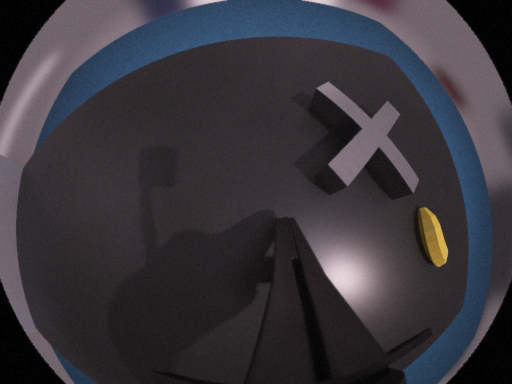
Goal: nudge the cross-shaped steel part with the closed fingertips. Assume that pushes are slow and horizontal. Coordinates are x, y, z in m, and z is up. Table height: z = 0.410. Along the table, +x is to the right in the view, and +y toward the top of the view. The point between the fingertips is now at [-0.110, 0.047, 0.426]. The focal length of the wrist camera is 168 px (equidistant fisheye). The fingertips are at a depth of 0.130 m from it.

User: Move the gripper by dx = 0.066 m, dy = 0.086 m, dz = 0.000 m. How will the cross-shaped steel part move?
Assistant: It slides, and turns clockwise by about 20° (seen from above).
